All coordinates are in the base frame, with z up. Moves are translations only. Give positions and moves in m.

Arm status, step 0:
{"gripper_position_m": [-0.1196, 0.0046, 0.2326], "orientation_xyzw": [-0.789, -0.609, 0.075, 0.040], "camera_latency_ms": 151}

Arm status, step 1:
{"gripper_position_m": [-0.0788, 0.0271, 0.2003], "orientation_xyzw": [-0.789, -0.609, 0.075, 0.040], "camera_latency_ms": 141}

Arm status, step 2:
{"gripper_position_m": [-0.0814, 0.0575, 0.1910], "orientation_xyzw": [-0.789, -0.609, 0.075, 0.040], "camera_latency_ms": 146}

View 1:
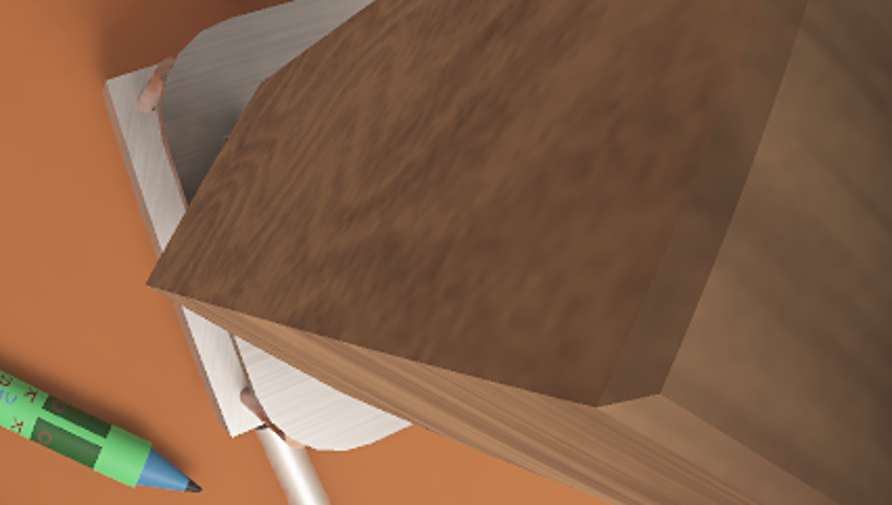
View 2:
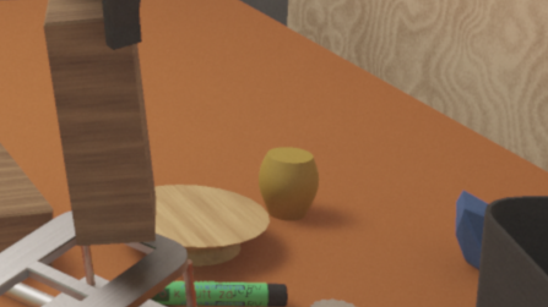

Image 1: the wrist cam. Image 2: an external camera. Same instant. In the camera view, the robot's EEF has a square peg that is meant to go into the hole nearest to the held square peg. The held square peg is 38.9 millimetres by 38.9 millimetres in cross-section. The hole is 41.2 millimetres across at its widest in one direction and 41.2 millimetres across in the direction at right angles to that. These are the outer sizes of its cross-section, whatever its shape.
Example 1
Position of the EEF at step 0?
[-0.1196, 0.0046, 0.2326]

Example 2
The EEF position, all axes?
[-0.0814, 0.0575, 0.1910]
